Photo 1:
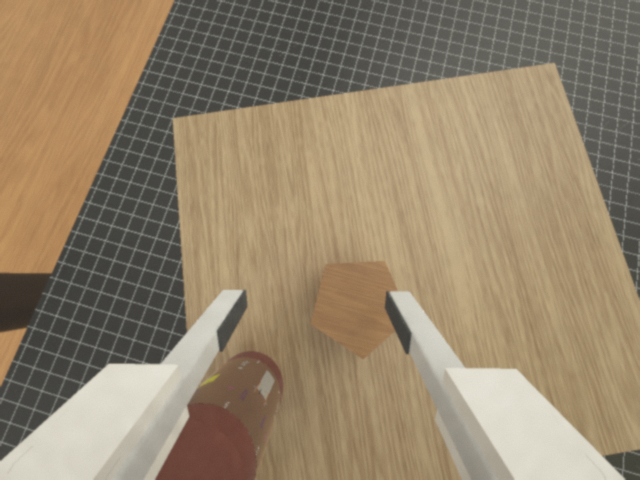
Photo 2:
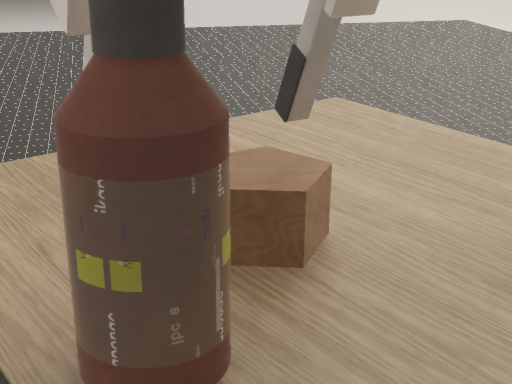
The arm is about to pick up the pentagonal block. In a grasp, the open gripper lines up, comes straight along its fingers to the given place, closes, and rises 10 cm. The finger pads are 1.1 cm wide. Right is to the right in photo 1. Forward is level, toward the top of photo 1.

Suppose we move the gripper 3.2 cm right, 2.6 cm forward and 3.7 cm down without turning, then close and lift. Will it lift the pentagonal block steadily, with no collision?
Yes.

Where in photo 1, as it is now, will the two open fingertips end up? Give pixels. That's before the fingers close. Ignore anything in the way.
(305, 258) and (412, 259)
